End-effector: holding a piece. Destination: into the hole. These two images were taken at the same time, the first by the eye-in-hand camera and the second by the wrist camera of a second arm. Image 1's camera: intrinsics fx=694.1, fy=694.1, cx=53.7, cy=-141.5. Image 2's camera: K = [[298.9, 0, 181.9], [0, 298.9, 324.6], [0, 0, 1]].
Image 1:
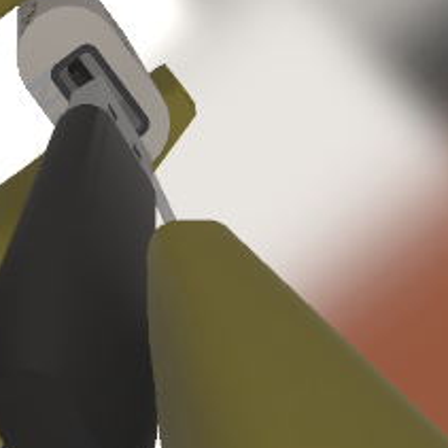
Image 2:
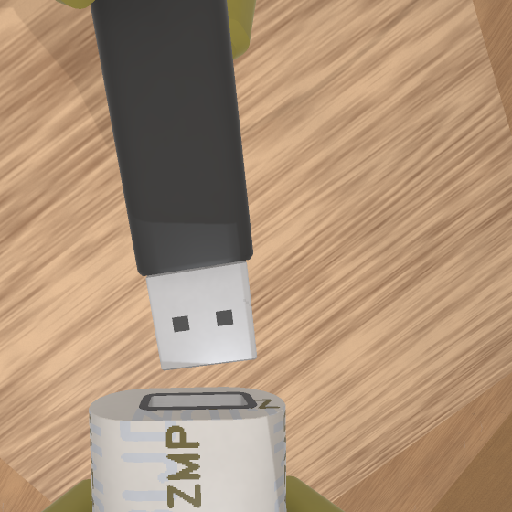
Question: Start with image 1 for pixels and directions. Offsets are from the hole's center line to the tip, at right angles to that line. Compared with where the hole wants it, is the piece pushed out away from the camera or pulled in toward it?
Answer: Pushed out
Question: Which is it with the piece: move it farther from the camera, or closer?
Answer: Move it closer to the camera, 1.5 mm.
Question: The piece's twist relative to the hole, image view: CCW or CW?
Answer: CW
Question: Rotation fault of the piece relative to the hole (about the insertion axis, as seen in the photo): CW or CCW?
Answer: CW
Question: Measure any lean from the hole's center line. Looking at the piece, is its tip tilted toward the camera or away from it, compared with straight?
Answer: away
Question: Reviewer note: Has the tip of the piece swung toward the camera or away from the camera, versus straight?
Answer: The tip has swung 5° away from the camera.
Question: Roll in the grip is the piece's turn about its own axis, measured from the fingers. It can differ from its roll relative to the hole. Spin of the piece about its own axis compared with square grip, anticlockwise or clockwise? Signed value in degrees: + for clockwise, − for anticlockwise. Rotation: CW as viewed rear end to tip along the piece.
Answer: -31
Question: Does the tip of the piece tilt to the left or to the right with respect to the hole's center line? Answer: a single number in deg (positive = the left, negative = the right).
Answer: -10
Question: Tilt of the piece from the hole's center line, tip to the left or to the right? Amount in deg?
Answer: 10° right
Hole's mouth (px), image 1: (100, 99)
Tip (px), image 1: (111, 124)
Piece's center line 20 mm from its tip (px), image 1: (99, 198)
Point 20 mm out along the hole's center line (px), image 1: (121, 165)
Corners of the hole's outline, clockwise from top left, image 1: (57, 73), (87, 50), (143, 124), (112, 147)
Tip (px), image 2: (208, 360)
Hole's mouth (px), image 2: (197, 400)
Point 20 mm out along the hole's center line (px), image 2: (194, 247)
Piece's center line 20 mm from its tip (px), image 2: (185, 200)
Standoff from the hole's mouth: 5.3 mm
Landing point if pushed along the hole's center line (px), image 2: (209, 400)
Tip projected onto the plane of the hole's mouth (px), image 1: (106, 109)
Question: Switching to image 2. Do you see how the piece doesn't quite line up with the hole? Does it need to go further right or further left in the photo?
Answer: It needs to go further left.
